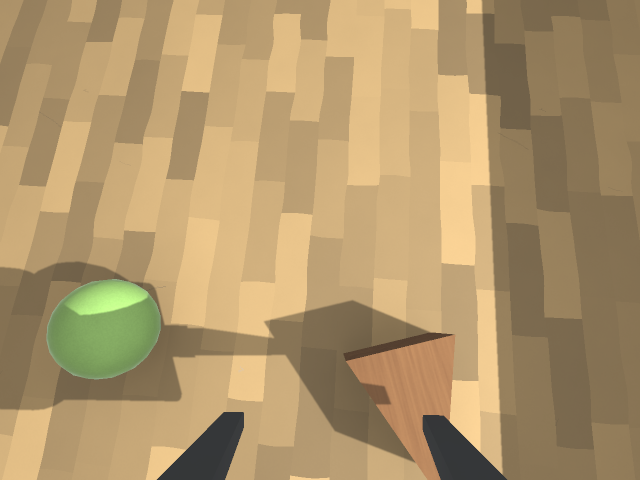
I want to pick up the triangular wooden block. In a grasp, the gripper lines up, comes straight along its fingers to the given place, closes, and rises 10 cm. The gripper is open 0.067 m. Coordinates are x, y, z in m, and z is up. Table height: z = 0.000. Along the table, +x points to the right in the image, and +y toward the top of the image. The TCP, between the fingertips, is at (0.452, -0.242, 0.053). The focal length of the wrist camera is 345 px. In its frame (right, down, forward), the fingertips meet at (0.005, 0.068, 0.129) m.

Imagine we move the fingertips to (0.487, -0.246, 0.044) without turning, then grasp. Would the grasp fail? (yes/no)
yes

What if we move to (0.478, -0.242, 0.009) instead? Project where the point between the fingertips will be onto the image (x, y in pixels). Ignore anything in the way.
(385, 396)

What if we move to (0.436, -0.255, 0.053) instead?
(288, 459)

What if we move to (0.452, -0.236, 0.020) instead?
(332, 386)

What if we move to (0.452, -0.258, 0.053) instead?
(332, 468)

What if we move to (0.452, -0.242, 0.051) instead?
(332, 418)

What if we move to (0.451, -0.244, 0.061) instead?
(330, 432)

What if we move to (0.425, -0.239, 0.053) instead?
(261, 409)

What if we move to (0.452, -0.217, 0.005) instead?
(332, 343)
